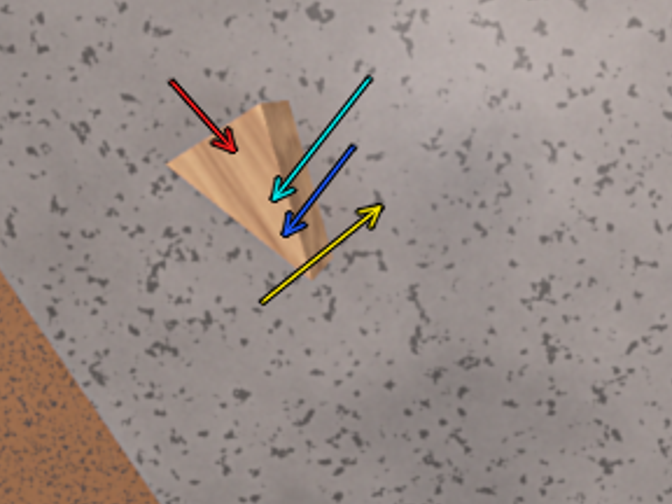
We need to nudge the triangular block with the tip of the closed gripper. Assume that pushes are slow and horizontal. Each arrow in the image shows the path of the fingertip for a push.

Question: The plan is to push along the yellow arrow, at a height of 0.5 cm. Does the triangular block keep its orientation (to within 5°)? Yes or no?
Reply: No
